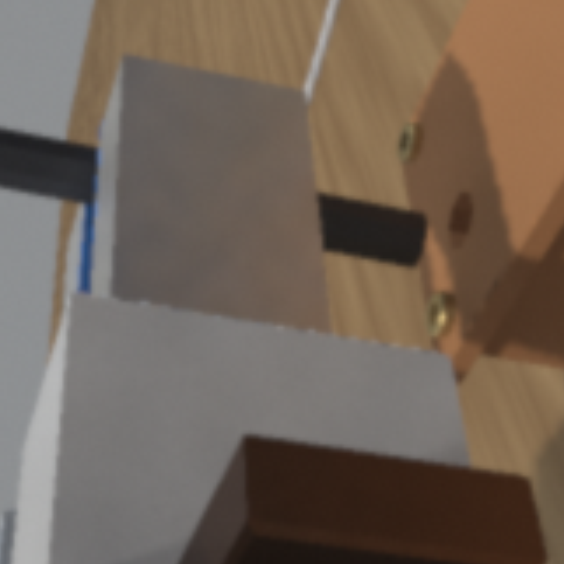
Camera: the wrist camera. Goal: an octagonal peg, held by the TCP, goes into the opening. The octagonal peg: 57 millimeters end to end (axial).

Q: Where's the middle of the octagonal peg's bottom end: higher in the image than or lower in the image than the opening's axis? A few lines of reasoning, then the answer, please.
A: Leading end at (417, 240), opening at (460, 220)
Gap along the axis ≈ 5.8 mm
Pushed straight in, it lands at (463, 249)
Its miss has a component of 27.9 px toward the bottom of the picture
Scale that way ≈ 8.4 px/mm
Offset = 27.9 / 8.4 = 3.3 mm
=> lower

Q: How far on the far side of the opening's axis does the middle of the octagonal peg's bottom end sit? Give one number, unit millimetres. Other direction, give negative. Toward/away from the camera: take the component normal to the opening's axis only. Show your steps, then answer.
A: Leading end at (417, 240), opening at (460, 220)
Gap along the axis ≈ 5.8 mm
Pushed straight in, it lands at (463, 249)
Its miss has a component of 8.3 px nearer to the camera
Scale that way ≈ 3.13 px/mm
Offset = 8.3 / 3.13 = 2.7 mm
=> -2.7

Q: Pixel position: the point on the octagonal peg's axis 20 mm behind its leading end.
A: (252, 208)

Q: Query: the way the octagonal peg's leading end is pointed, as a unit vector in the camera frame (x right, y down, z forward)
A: [0.97, 0.19, 0.13]

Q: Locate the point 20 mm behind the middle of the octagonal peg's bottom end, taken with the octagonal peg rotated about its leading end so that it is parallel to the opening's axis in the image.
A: (252, 211)
